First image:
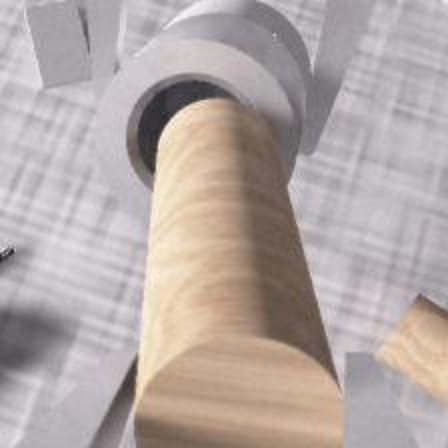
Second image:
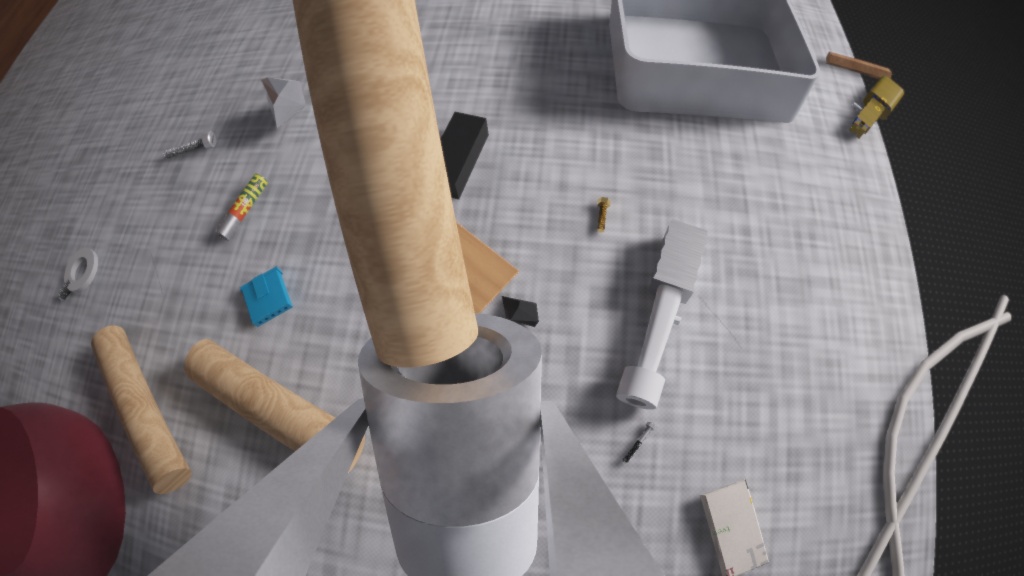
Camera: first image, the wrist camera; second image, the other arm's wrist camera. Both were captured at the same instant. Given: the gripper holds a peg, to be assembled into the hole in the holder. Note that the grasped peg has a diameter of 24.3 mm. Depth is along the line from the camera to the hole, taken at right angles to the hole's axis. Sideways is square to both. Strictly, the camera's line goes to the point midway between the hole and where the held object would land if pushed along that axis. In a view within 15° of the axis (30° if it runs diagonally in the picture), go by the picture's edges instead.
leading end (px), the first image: (217, 156)
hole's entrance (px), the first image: (194, 141)
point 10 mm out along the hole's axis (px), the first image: (186, 155)
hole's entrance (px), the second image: (449, 350)
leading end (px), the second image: (426, 339)
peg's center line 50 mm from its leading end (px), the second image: (376, 122)
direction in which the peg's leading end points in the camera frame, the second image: [0.16, 0.91, 0.38]
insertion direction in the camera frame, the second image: [0.00, 0.92, 0.39]
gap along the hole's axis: 2.0 mm
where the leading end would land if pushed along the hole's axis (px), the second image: (427, 347)
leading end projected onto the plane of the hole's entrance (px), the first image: (218, 154)

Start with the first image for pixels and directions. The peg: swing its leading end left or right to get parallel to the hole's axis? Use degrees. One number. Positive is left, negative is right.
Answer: -8

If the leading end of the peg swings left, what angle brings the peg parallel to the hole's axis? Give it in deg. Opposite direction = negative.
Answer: -8

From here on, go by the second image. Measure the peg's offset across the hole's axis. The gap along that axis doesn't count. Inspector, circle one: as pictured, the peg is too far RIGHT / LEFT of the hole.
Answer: Left

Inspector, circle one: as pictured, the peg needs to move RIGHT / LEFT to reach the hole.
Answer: Right
